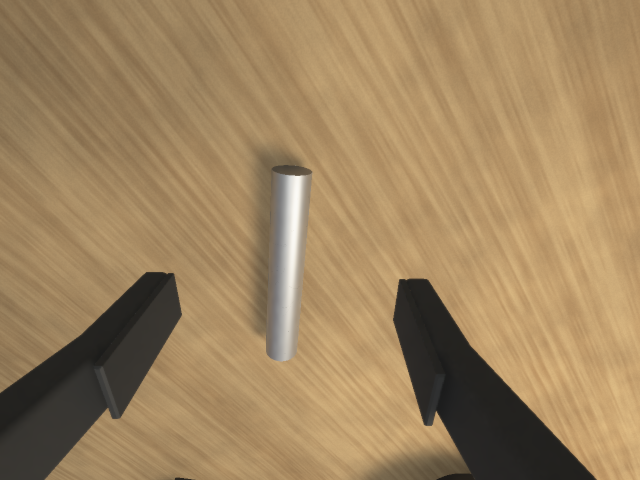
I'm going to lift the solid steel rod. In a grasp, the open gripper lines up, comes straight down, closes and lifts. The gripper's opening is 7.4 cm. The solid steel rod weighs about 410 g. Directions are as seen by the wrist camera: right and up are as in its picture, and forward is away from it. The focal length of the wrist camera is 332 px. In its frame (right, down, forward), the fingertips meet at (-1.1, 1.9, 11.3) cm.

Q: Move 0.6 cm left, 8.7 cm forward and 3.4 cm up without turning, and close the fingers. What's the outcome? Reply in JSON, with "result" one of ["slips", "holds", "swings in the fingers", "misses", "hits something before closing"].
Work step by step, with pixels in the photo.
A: Open fingertips: (230, 214) and (353, 217)
Their height above the table: 0.7 cm
Way in: clear.
The fingers overlap it by 1.6 cm from their tips.
Width at the pads: 2.3 cm
Once gripped, the pads press on it head-on.
Weight: about 410 g
Center of mass: (286, 271), 3.7 cm horizontally from the middle of where it's gripped
The pads can hold that.
Answer: {"result": "holds"}
